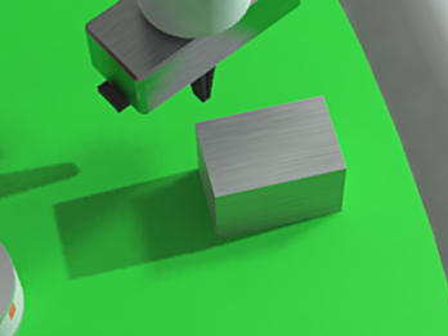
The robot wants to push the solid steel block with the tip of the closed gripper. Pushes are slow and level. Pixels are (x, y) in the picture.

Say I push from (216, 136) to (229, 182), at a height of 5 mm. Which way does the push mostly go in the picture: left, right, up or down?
down

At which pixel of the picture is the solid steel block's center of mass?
(269, 168)

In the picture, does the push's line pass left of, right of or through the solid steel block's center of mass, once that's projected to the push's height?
Left of it

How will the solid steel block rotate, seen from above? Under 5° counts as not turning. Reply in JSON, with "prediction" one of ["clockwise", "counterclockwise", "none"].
{"prediction": "counterclockwise"}
